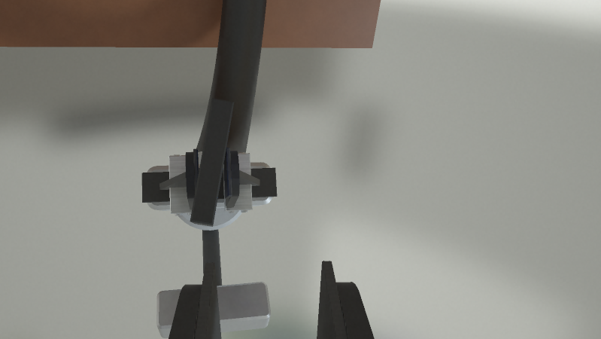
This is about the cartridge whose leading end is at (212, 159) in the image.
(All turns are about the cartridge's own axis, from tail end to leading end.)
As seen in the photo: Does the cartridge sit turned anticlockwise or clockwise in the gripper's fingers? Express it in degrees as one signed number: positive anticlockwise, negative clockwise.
-12.0
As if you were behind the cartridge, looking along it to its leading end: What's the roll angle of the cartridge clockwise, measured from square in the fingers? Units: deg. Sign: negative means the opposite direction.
-12.0
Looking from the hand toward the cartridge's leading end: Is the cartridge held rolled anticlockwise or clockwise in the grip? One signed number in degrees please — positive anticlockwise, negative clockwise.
12.0
